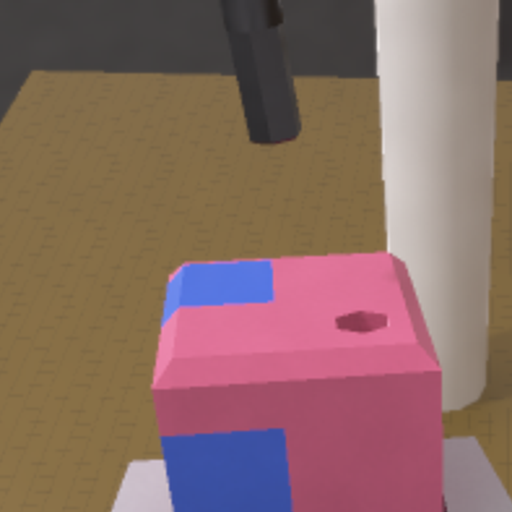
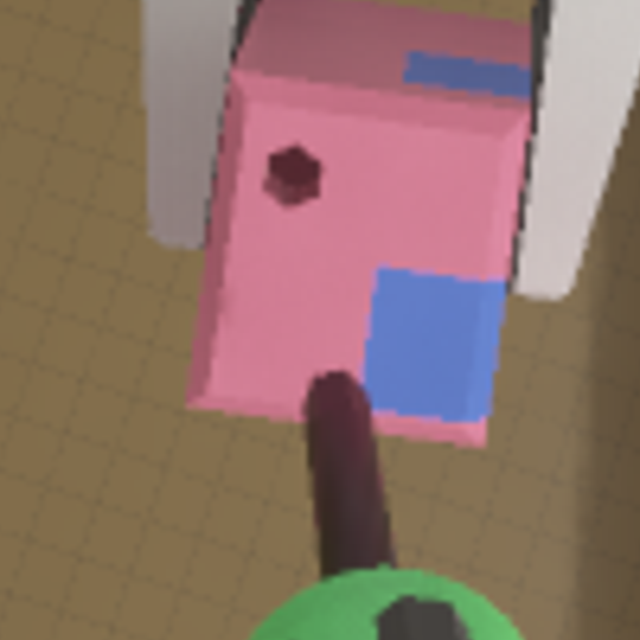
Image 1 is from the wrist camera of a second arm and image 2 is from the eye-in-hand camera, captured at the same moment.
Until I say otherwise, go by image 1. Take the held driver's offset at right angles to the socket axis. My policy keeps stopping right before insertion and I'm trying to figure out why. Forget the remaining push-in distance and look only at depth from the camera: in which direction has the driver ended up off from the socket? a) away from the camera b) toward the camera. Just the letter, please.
a
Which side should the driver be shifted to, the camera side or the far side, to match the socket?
The camera side, 13.8 mm.
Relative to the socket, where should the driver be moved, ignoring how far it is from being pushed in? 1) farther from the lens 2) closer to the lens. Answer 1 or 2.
2
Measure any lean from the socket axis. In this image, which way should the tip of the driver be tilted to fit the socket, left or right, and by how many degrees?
Left, 6 degrees
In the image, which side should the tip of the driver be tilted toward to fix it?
Left
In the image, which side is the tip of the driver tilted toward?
Right
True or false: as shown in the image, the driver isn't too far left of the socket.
False
